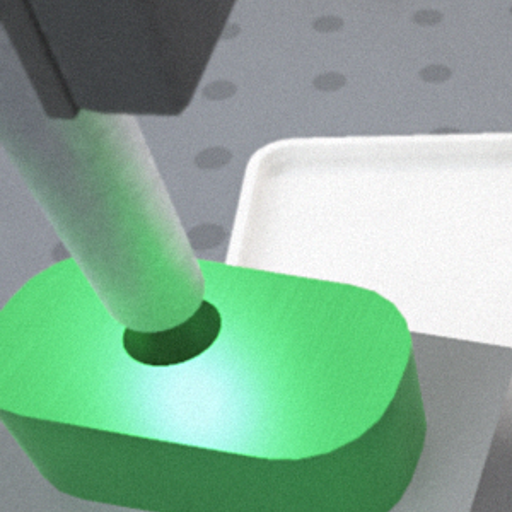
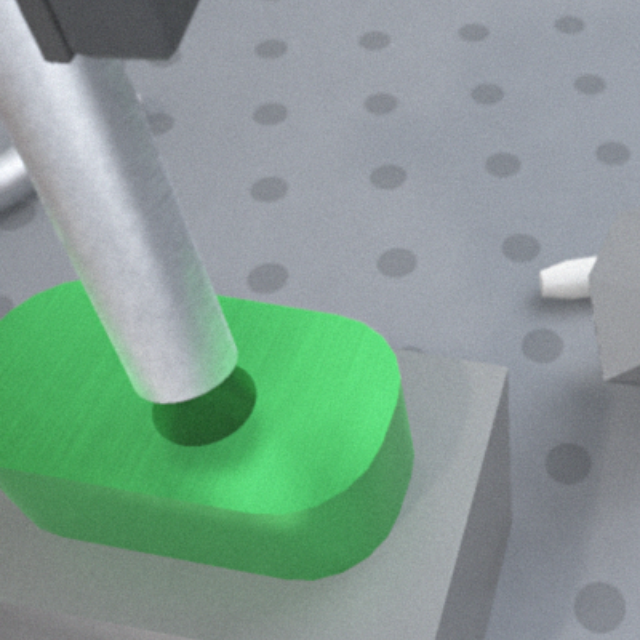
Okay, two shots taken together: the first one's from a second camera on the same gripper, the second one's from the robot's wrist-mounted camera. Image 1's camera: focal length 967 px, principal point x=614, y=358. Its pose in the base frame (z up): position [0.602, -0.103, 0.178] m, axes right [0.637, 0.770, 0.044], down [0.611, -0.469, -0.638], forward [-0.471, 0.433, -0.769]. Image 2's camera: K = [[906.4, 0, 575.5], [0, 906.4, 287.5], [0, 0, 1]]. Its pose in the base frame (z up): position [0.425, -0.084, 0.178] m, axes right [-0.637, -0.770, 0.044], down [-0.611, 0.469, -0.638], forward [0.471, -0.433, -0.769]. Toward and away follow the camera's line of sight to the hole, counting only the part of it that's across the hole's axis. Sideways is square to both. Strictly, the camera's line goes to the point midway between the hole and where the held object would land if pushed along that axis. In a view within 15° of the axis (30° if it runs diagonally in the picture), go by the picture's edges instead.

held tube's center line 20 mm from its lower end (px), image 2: x=125, y=229
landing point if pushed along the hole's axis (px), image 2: x=203, y=402
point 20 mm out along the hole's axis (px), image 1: x=121, y=219
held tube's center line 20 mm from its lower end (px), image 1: x=106, y=199
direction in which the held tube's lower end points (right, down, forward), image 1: [-0.15, 0.44, 0.89]
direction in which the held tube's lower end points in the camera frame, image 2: [0.07, 0.80, 0.60]

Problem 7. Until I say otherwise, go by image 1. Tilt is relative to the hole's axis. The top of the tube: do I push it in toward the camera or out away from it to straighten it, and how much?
Out away from the camera, 15 degrees

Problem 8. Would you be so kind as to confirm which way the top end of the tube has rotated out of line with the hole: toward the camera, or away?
Toward
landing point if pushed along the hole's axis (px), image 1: x=173, y=330
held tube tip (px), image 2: x=186, y=367
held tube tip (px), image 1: x=154, y=290
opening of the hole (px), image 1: x=172, y=330
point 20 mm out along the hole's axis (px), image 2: x=156, y=305
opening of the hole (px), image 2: x=204, y=402

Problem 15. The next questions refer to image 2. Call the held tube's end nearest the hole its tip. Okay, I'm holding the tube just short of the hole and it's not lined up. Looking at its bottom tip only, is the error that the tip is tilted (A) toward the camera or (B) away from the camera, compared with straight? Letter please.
A
